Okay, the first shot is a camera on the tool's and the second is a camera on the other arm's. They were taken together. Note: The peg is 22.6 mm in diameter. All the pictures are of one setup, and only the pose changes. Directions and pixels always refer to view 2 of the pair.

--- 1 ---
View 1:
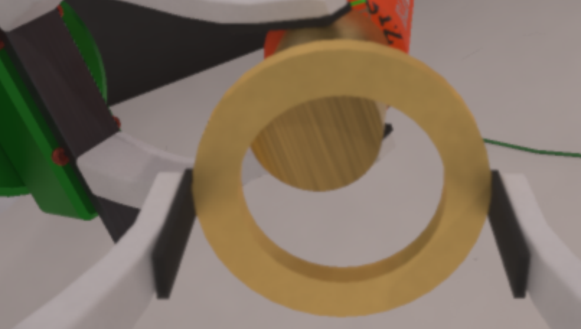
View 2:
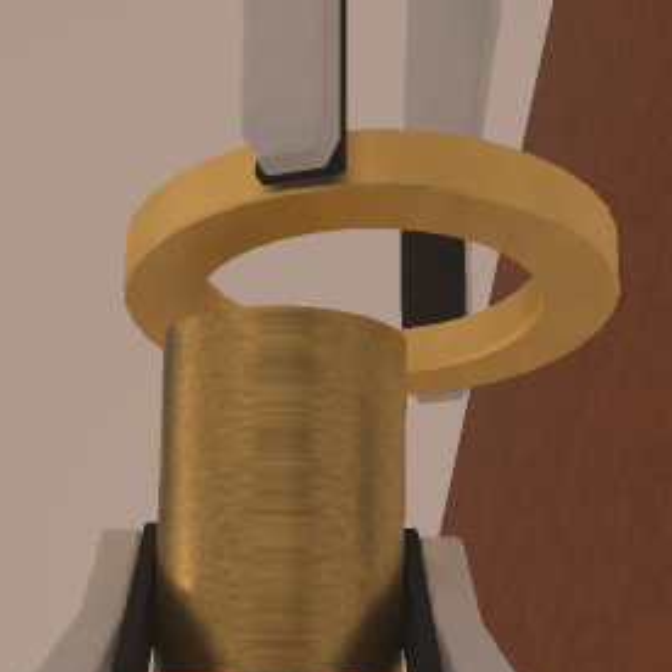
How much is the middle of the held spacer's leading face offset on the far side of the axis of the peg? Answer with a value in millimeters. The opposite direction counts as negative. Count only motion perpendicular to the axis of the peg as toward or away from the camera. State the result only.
3.0

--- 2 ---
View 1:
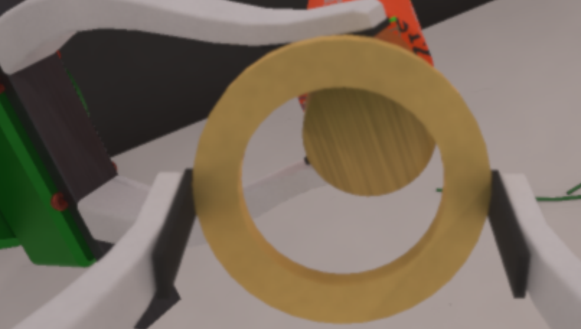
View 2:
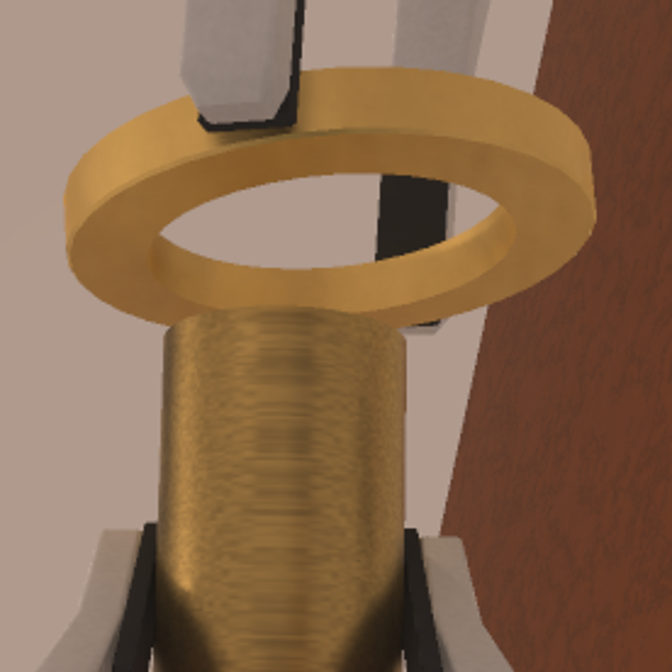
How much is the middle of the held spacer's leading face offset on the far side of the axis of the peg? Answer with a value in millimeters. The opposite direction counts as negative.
-6.0
